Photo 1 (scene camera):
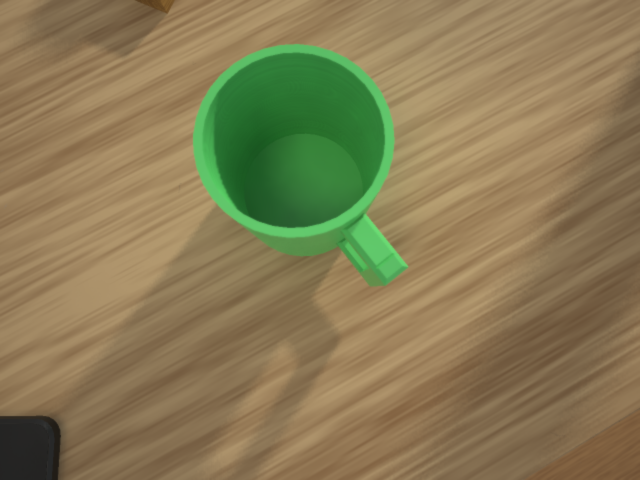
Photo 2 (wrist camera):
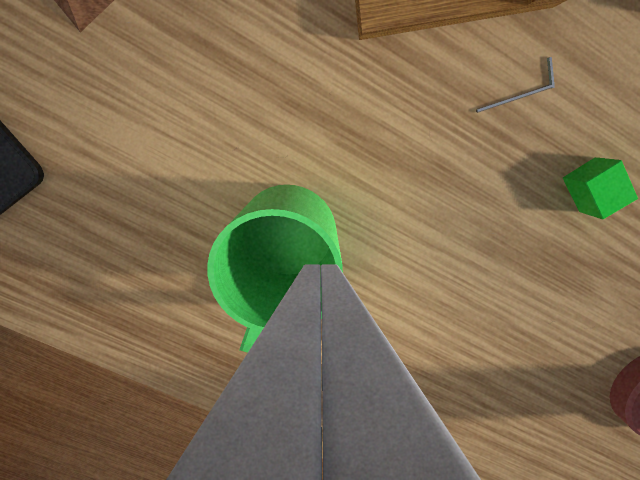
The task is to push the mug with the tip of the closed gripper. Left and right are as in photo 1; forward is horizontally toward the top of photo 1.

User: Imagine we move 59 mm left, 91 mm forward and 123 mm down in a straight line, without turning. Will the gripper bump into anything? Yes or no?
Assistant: No
